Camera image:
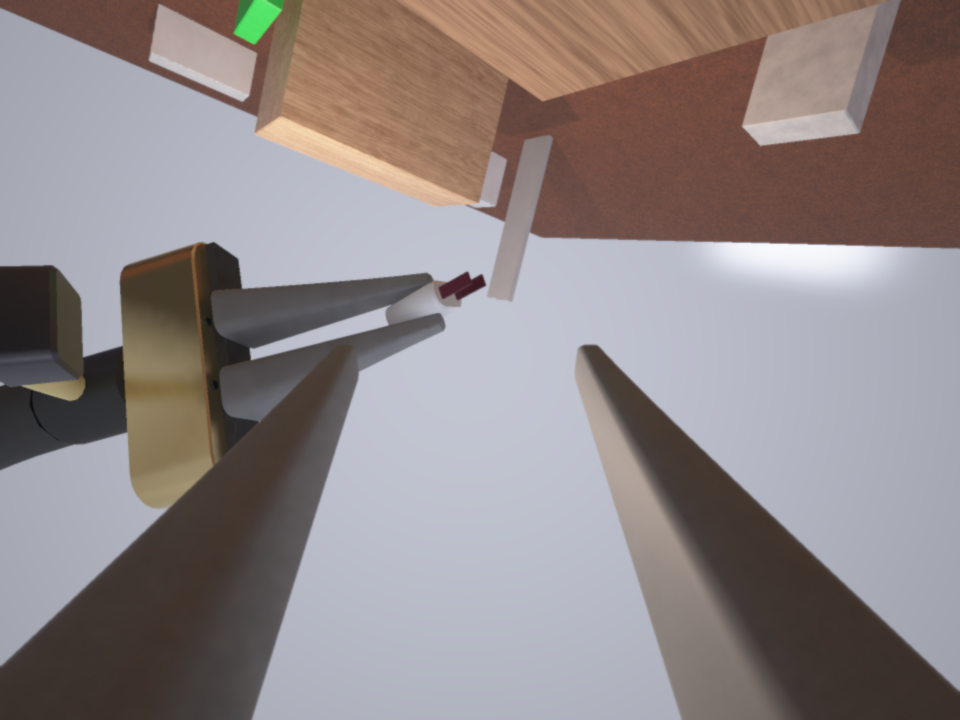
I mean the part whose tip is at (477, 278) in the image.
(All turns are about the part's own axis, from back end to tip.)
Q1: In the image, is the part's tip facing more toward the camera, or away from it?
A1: toward
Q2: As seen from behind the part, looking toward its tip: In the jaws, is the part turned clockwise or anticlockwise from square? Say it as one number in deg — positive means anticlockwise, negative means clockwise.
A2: -7
